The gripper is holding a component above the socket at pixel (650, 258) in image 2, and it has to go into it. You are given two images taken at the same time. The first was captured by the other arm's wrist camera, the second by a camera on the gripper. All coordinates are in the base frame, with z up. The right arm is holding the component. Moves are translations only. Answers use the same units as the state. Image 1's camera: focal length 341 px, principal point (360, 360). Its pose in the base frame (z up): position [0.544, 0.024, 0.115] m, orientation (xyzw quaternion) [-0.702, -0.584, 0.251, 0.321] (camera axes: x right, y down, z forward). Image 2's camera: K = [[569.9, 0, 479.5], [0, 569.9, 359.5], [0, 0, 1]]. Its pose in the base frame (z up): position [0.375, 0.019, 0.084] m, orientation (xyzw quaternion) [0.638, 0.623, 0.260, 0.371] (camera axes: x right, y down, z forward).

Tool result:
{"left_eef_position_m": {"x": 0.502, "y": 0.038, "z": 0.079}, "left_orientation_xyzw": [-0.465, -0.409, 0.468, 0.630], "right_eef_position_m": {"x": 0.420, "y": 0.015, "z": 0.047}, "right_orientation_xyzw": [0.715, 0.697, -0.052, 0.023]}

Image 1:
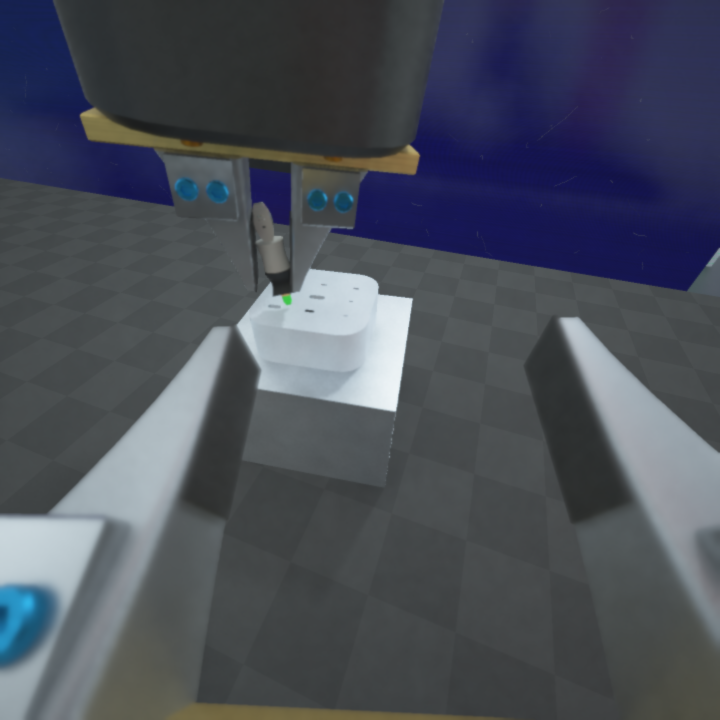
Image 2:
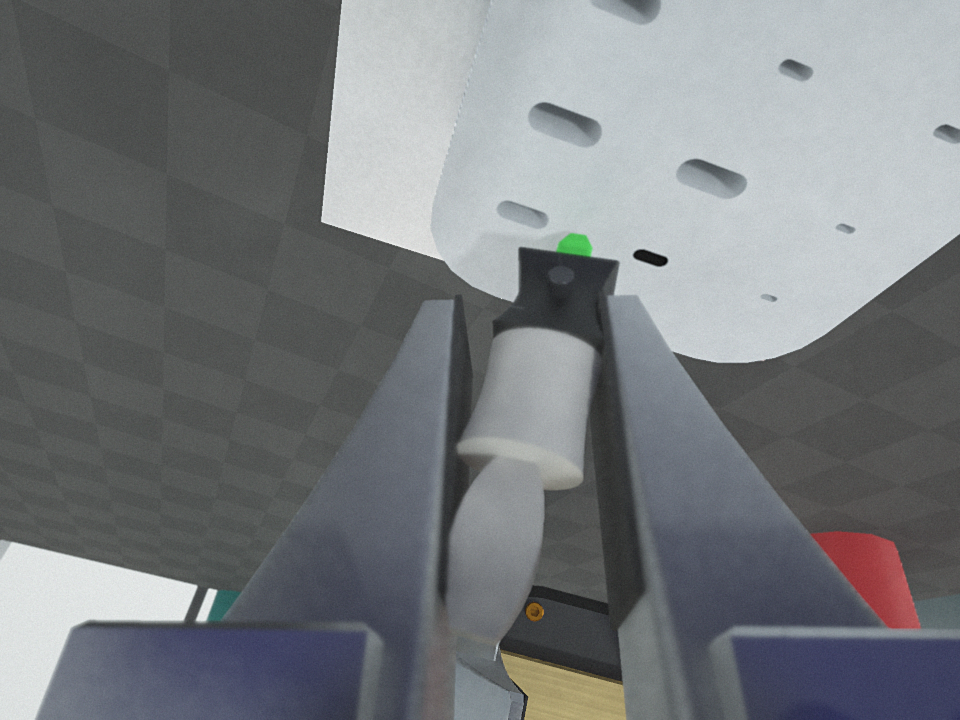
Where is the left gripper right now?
{"x": 0.502, "y": 0.038, "z": 0.079}
